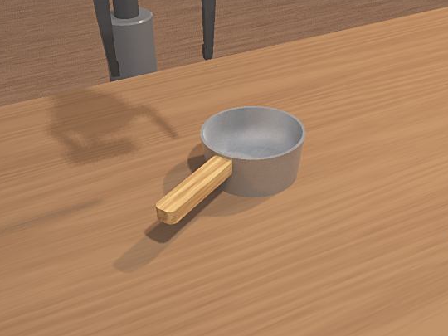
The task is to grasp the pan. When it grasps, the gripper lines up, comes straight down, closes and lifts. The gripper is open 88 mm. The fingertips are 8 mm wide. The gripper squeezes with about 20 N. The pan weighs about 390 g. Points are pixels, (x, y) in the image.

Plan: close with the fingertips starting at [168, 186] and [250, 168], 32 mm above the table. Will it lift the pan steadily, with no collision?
No
